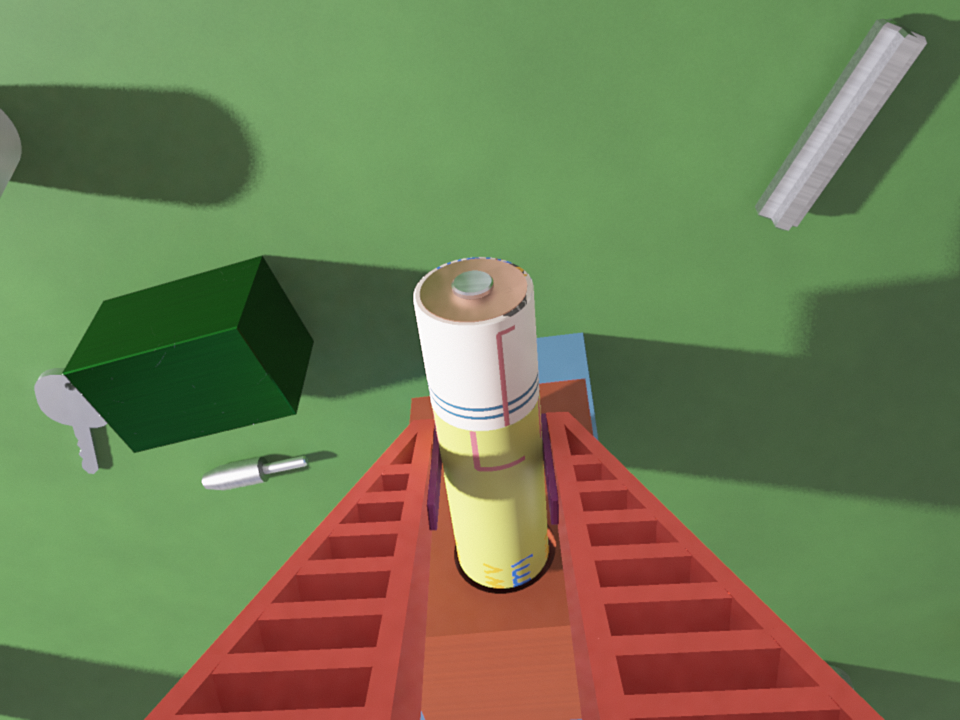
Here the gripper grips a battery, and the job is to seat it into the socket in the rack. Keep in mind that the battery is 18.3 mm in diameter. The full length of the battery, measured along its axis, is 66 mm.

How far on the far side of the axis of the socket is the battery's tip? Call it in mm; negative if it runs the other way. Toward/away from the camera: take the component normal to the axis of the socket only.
-2
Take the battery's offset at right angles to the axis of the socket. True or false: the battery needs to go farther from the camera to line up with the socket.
True
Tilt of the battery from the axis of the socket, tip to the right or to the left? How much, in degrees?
4° left
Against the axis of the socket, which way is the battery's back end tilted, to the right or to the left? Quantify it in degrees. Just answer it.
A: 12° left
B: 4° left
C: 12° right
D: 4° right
D
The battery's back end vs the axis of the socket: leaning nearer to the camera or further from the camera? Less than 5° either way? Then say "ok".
ok
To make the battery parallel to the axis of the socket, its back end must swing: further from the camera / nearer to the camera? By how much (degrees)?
1° nearer
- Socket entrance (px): (504, 548)
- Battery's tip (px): (503, 550)
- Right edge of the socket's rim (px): (554, 536)
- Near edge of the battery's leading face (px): (512, 588)
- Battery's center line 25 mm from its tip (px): (493, 467)
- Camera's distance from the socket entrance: 17.3 cm
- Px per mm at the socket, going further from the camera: 4.0
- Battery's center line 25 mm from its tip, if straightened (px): (484, 470)
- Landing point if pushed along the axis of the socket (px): (504, 556)
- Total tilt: 4°
